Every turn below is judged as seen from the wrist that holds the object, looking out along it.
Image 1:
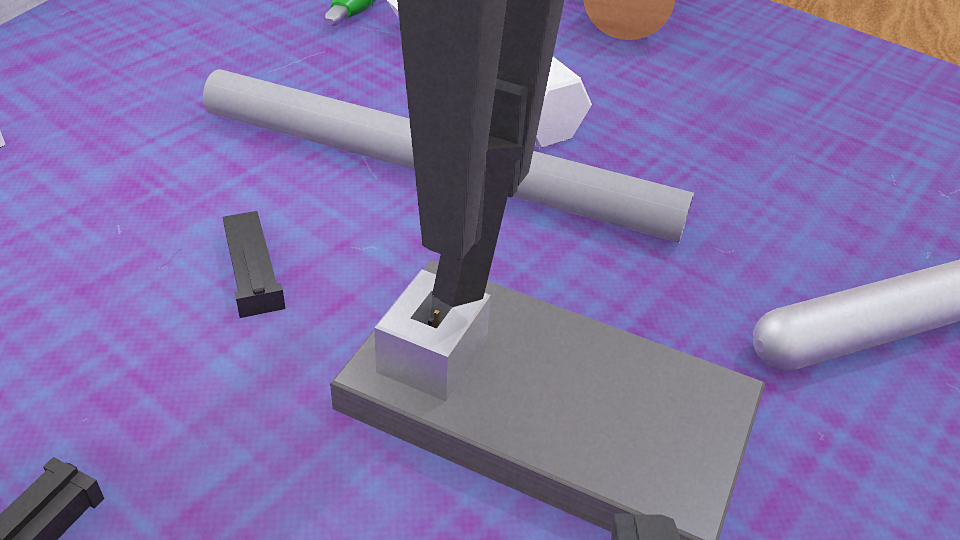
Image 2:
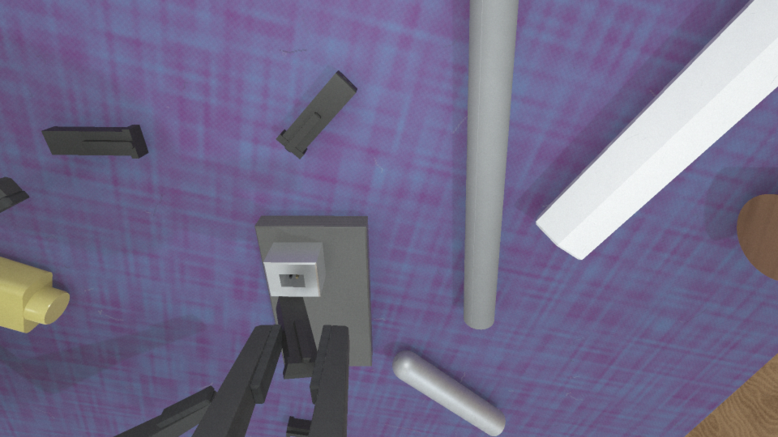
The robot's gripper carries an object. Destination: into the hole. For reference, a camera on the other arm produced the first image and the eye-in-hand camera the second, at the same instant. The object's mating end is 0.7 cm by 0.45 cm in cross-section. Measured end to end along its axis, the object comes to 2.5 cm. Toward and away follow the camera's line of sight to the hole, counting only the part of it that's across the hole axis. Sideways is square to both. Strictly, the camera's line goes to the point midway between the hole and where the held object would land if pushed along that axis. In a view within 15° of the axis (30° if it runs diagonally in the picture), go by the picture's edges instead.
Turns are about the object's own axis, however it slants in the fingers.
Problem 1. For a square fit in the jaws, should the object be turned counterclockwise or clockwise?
Counterclockwise
